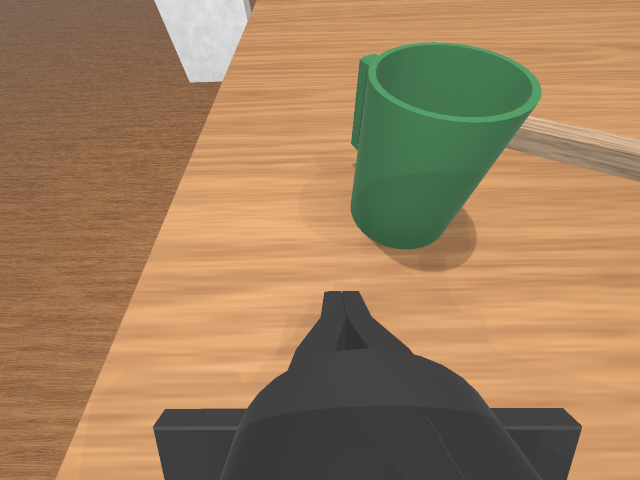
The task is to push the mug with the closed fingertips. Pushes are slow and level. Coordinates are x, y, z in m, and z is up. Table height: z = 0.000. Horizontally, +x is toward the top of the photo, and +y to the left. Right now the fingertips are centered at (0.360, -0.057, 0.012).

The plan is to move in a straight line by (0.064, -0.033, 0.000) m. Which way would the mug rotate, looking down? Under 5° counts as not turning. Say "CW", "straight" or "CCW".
straight

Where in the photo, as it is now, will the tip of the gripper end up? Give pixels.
(383, 218)

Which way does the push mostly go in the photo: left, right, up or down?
up

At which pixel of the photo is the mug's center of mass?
(408, 161)

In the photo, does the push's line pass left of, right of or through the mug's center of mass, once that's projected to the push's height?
Through it
